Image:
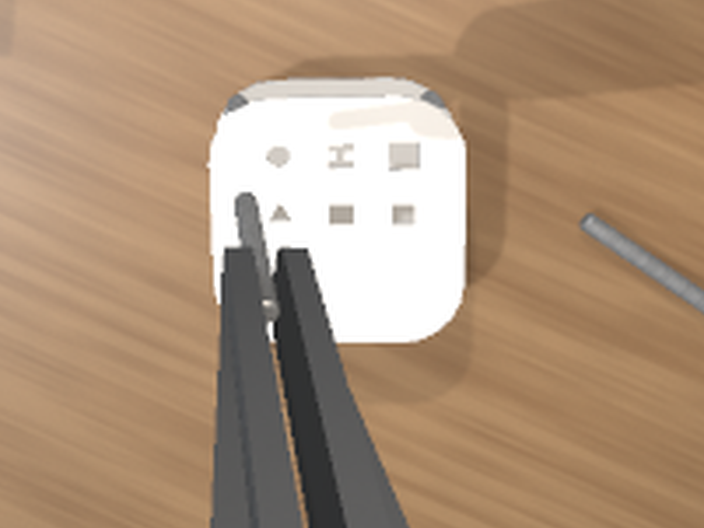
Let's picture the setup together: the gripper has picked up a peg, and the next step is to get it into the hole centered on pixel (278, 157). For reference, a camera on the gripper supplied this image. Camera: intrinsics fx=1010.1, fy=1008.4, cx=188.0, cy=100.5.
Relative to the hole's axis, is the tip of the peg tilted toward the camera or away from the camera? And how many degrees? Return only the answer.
Toward, 9°
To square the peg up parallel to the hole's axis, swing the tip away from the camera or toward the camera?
Away
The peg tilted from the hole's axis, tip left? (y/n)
Yes
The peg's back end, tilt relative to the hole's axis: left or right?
Right
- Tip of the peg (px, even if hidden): (245, 200)
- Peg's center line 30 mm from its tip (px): (261, 289)
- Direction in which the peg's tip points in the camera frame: [-0.03, -0.38, 0.92]
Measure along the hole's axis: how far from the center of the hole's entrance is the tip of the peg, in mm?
Unclear at this size: probably 27 to 50 mm. A closer look would settle it.
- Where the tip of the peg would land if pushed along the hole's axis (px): (252, 156)
